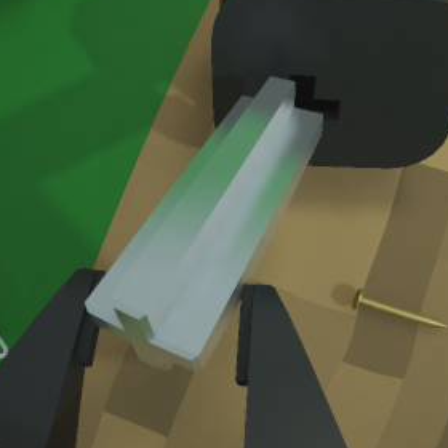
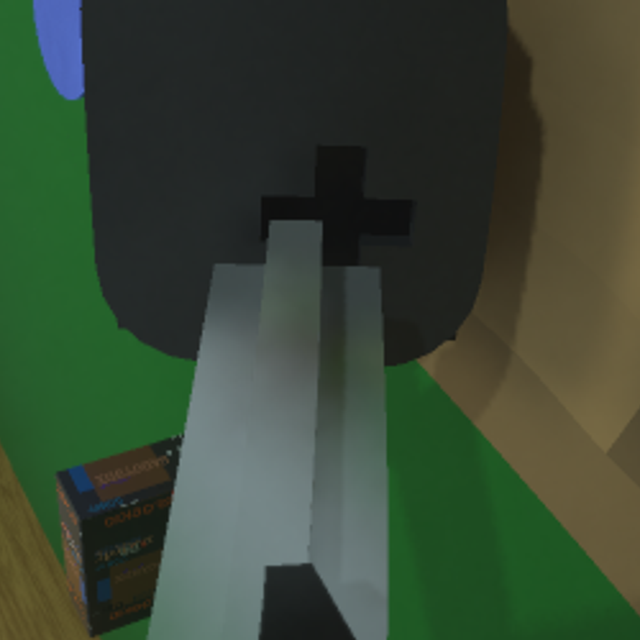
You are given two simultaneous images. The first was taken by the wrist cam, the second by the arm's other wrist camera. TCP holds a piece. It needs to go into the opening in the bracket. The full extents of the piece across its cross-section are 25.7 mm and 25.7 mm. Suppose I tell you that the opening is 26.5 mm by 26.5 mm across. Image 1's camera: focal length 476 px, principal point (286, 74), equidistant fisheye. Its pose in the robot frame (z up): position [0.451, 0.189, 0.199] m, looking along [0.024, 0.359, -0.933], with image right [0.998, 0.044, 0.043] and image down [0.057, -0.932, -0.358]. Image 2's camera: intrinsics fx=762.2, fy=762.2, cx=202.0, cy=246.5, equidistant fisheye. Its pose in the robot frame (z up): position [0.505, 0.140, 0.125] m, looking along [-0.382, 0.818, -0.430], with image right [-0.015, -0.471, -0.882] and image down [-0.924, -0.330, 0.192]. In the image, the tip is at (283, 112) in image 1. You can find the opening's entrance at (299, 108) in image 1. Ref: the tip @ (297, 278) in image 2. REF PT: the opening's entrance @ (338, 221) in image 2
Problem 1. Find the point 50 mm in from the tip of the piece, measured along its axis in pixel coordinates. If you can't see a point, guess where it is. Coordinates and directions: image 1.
(208, 232)

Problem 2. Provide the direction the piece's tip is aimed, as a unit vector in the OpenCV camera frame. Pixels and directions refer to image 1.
[0.34, -0.49, 0.80]

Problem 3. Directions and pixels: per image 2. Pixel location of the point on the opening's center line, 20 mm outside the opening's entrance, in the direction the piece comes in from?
(344, 269)

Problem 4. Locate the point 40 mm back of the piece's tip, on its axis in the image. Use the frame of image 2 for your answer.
(281, 499)

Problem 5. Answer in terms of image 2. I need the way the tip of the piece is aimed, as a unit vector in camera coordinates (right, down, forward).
[0.13, -0.66, 0.74]

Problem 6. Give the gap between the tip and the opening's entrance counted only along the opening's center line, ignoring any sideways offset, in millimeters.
11.2 mm

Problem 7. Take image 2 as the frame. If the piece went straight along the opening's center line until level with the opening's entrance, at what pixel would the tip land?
(297, 251)

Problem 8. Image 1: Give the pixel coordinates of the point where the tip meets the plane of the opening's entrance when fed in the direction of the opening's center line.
(283, 91)

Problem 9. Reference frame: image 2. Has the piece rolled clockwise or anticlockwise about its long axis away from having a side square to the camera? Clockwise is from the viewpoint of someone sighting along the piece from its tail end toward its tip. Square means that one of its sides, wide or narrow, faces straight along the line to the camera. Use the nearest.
Anticlockwise

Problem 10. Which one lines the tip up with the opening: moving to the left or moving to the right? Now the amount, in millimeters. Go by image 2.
Right, 7.3 mm

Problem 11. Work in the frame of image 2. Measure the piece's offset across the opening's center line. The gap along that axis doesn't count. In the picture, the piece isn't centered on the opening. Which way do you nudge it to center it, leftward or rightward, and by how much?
Rightward, 7.3 mm

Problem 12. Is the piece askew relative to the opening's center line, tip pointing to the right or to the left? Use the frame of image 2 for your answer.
Right

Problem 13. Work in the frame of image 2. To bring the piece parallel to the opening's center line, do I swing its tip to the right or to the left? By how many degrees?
Left, 3 degrees

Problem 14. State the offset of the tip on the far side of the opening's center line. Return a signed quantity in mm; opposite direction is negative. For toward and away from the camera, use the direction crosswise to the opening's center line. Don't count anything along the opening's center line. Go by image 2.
5.1

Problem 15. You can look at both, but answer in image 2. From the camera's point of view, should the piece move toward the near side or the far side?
Toward the near side.

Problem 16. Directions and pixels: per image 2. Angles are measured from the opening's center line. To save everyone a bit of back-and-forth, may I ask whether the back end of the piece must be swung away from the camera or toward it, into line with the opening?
Toward

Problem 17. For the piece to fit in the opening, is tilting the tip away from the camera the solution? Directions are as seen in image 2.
Yes

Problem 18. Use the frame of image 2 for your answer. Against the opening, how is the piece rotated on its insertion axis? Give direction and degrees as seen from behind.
Anticlockwise 2°

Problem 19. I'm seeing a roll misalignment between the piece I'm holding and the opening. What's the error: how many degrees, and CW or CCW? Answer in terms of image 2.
2° CCW

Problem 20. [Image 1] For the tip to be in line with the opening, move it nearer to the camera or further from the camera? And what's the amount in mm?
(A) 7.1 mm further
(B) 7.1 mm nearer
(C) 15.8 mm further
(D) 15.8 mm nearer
A

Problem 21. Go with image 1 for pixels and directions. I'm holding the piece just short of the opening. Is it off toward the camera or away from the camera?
It's off toward the camera.
